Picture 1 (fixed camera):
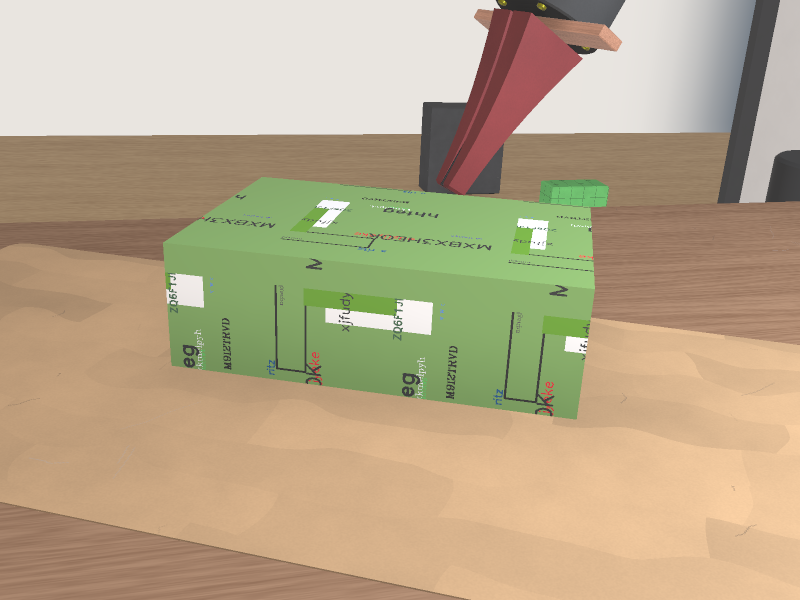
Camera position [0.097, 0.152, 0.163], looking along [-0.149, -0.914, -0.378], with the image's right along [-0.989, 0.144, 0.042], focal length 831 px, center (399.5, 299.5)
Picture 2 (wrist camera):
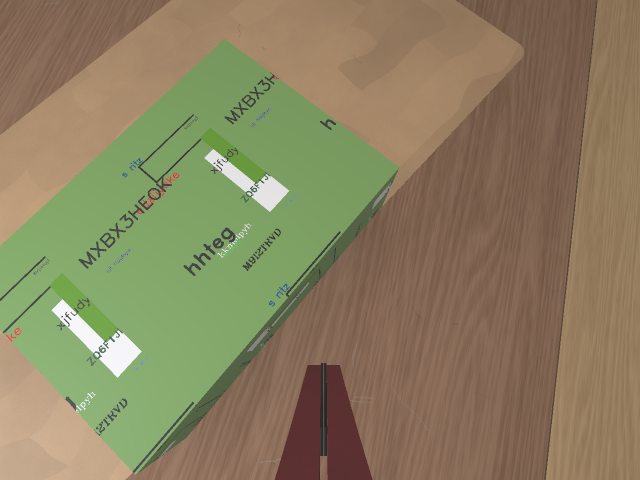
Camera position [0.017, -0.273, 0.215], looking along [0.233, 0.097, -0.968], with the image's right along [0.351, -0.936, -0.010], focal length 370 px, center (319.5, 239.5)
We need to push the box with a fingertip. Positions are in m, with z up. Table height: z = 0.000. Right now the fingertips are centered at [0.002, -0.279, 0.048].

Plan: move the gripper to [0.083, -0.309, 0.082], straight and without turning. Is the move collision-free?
Yes.

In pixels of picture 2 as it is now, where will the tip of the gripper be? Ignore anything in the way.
[472, 202]

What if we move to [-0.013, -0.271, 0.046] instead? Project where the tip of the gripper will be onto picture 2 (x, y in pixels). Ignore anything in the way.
[294, 402]

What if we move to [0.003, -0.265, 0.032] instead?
[295, 359]

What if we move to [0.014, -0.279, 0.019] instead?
[331, 346]

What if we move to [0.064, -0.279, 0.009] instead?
[361, 259]

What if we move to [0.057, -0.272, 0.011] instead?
[345, 265]

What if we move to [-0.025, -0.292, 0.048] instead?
[331, 453]

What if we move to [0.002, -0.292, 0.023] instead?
[348, 379]

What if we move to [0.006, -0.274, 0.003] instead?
[317, 356]
